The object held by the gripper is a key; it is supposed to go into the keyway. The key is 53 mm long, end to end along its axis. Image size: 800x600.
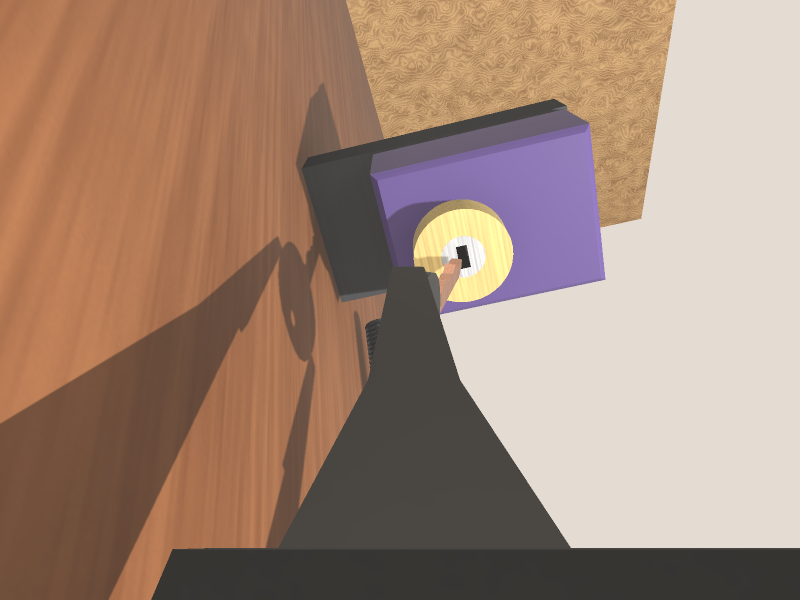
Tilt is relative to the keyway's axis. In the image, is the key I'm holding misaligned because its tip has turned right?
Yes
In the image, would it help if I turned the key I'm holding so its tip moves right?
No
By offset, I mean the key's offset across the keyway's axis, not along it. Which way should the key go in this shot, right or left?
It should go right.
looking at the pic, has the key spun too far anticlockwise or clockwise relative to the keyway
clockwise
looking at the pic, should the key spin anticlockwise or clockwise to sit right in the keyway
anticlockwise
